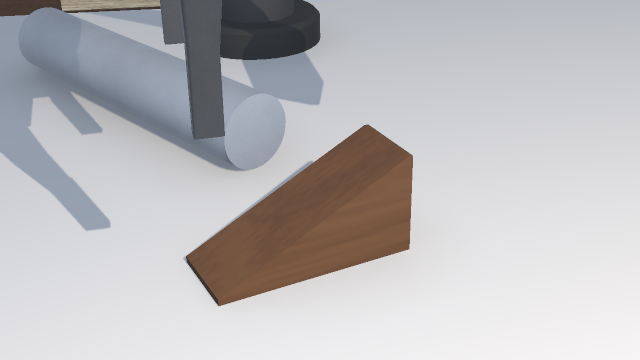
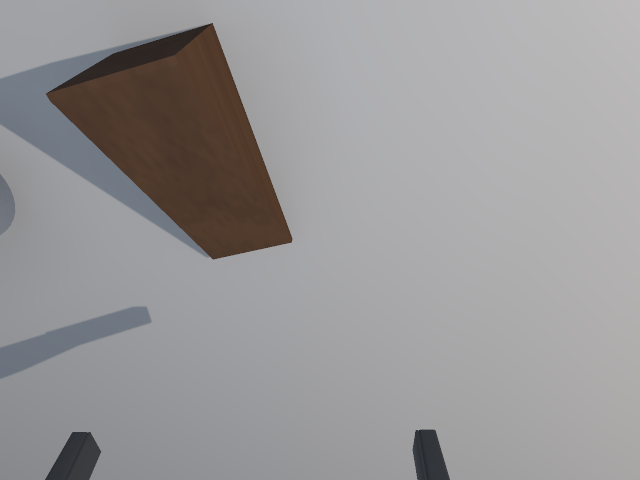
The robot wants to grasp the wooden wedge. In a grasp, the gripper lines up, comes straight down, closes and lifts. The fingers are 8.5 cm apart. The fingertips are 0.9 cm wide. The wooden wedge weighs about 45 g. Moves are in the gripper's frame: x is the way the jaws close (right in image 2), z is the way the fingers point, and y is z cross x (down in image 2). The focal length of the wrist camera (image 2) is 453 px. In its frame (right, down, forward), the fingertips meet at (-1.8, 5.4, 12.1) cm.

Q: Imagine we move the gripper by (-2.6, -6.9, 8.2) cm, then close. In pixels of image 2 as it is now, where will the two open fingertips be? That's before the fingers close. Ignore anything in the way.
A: (58, 93) and (313, 85)

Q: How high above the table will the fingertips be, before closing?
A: 0.8 cm

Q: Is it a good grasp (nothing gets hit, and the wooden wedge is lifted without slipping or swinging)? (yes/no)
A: yes

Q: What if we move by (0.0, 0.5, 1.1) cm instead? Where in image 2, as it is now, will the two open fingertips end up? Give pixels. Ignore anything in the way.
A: (117, 416) and (406, 414)

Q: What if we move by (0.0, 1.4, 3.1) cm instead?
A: (146, 380) and (396, 377)

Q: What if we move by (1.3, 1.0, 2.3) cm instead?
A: (175, 390) and (440, 388)
